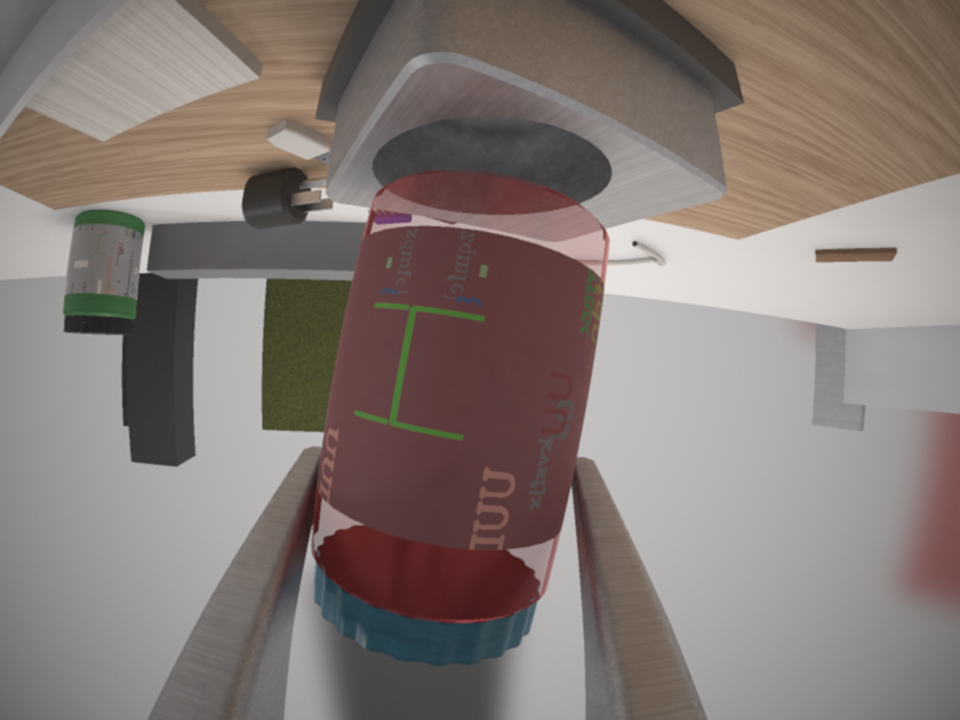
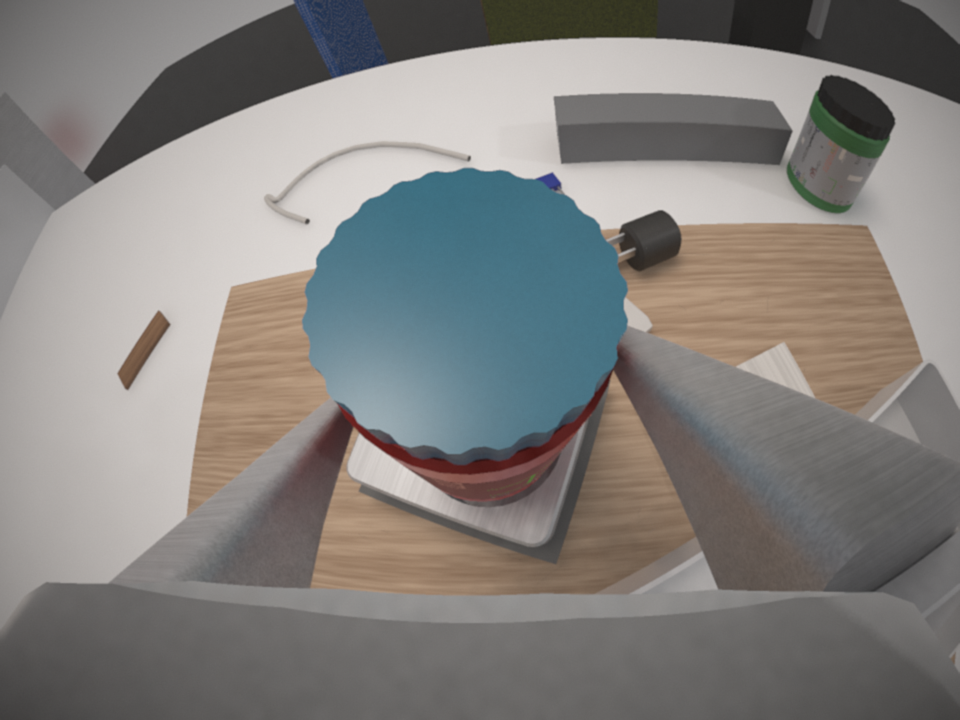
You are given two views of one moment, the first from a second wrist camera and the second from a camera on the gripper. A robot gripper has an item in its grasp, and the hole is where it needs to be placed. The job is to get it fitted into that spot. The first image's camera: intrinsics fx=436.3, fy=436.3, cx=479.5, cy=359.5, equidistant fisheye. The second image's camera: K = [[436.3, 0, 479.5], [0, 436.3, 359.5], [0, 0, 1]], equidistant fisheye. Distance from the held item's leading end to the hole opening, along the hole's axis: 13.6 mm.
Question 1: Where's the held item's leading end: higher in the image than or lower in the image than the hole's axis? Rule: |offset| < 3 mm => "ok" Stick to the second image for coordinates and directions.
ok
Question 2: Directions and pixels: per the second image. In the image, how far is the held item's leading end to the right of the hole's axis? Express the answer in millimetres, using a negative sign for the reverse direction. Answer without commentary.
0
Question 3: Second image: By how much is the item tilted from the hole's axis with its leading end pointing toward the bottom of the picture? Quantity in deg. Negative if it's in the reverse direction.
-1.7
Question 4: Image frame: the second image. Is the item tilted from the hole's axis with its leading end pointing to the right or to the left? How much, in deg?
left, 8.9°
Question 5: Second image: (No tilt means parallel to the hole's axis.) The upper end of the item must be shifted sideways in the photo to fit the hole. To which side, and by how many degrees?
Left, 8.9°
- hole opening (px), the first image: (491, 177)
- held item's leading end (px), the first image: (490, 223)
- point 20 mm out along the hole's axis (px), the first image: (490, 246)
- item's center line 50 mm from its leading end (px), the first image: (456, 409)
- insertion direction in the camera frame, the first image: [0.03, -1.00, 0.00]
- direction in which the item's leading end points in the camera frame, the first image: [0.18, -0.98, 0.05]
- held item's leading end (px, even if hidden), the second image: (481, 422)
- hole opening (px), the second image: (488, 431)
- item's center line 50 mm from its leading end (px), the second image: (475, 382)
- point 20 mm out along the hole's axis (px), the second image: (479, 419)
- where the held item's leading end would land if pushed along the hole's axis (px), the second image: (487, 430)
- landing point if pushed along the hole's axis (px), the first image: (492, 178)
